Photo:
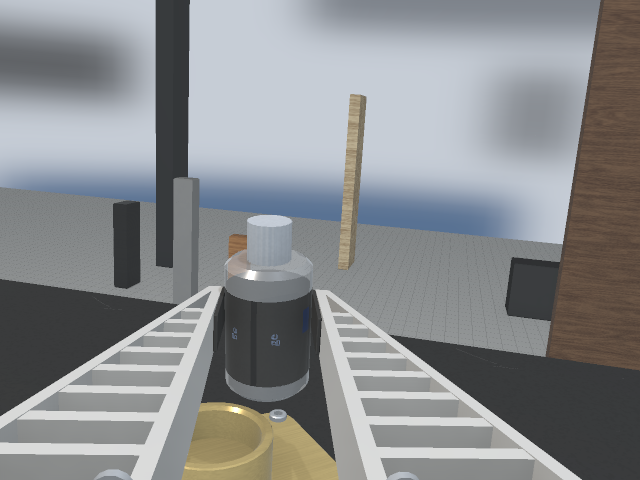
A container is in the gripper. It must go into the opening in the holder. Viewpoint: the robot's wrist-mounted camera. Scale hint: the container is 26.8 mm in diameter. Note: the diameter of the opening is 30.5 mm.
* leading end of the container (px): [267, 381]
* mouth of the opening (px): [212, 431]
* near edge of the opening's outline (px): [208, 461]
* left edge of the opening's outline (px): [161, 432]
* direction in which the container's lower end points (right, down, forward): [-0.04, 0.95, 0.30]
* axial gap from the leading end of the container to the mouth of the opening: 11.3 mm
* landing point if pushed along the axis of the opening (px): [266, 413]
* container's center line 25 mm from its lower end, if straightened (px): [270, 308]
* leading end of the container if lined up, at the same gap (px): [212, 398]

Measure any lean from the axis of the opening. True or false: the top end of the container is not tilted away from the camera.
True

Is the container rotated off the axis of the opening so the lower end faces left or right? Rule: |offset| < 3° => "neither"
neither

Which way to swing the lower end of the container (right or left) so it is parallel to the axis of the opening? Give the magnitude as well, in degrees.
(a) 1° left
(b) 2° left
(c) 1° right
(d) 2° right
b

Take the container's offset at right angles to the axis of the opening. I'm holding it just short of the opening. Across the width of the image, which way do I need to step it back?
To the left.

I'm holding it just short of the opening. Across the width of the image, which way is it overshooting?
To the right.

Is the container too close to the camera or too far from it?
Too far
